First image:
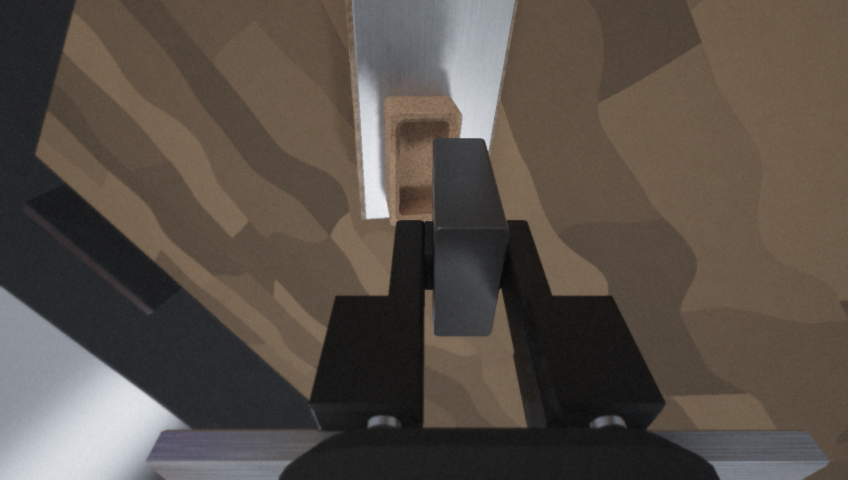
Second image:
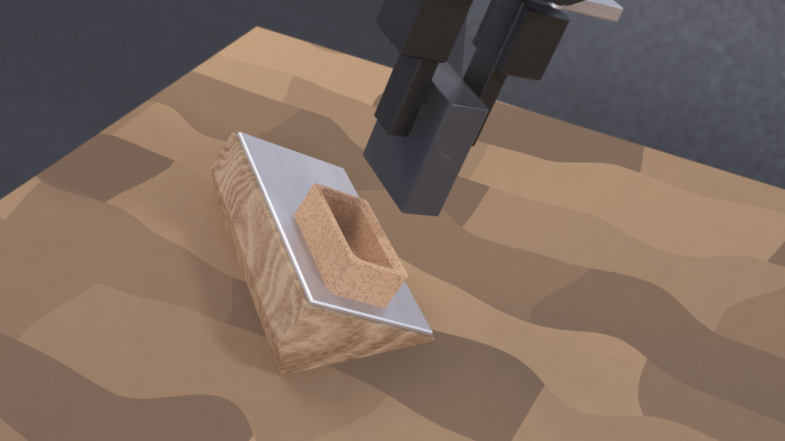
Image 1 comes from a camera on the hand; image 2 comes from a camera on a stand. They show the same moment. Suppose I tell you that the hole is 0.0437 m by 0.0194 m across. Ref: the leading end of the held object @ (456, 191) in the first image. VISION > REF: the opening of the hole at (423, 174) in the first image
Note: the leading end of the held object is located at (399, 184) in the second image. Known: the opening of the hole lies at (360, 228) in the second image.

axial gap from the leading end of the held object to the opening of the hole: 21.4 mm
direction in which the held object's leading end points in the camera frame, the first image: [0.00, -0.64, 0.77]

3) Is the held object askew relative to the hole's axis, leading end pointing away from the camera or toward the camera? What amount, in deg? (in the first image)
away, 5 deg

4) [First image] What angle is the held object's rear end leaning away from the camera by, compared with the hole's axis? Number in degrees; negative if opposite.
-5

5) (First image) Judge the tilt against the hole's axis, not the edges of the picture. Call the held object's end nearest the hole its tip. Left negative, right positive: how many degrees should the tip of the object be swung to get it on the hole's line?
-10°

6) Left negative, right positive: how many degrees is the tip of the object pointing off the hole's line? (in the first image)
10°
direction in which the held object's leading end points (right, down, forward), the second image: [-0.36, 0.80, 0.47]

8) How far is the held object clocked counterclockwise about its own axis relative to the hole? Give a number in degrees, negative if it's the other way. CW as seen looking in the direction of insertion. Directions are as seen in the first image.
+3

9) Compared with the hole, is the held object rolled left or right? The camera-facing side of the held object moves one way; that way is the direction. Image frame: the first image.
left
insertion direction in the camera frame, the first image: [-0.19, -0.64, 0.74]
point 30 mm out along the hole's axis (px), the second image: (399, 168)
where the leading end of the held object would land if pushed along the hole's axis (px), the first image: (443, 163)
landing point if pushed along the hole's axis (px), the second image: (371, 225)
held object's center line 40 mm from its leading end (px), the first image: (464, 267)
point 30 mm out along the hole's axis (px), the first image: (439, 218)
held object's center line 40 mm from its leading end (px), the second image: (437, 98)

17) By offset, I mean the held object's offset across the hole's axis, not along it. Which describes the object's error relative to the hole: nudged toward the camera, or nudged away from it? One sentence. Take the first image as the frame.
It's nudged toward the camera.

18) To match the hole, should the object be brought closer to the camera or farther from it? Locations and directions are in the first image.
Farther
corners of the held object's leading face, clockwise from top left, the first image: (432, 137), (485, 137), (475, 236), (431, 236)

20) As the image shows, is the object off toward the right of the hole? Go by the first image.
Yes

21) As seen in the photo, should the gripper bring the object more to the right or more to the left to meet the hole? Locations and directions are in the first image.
It should bring it more to the left.
